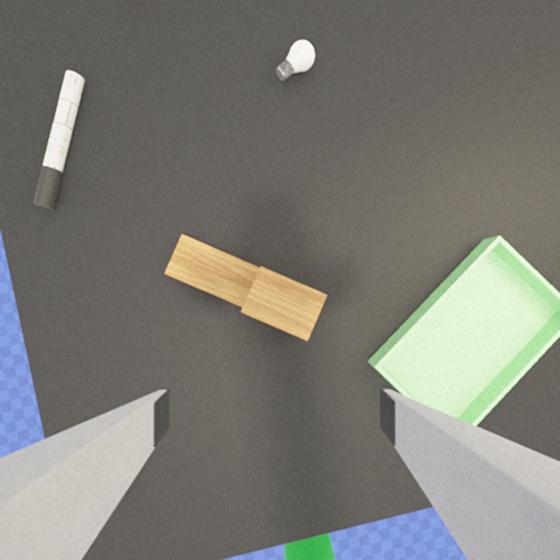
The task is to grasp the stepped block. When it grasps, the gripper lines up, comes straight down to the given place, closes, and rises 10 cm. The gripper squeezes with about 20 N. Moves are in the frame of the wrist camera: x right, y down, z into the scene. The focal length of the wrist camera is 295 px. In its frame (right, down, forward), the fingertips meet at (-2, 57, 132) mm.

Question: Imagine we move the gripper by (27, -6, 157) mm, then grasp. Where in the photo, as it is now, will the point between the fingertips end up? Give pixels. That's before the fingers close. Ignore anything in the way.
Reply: (305, 332)

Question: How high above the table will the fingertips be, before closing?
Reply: 25 mm

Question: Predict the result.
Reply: It slips out as the fingers close.
